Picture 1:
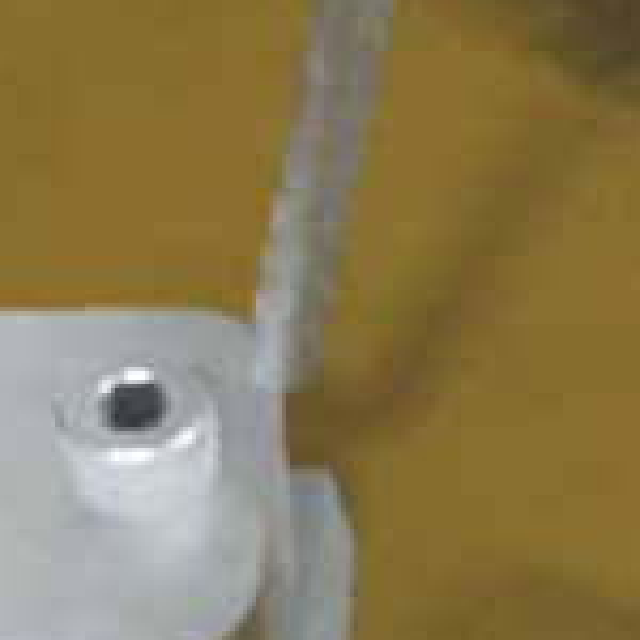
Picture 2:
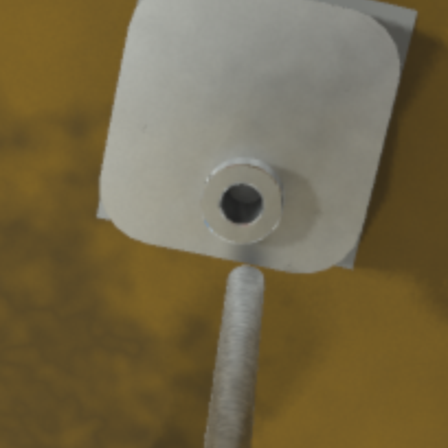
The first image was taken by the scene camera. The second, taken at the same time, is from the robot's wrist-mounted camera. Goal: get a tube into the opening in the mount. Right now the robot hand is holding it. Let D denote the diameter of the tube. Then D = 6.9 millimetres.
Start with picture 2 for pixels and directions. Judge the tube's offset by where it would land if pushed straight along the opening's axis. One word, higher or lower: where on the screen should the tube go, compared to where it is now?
higher
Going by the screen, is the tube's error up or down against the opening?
The error is down on the screen.
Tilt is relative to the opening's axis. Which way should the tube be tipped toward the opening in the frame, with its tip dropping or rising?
dropping
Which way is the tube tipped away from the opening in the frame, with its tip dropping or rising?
rising
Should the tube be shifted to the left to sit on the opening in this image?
Yes
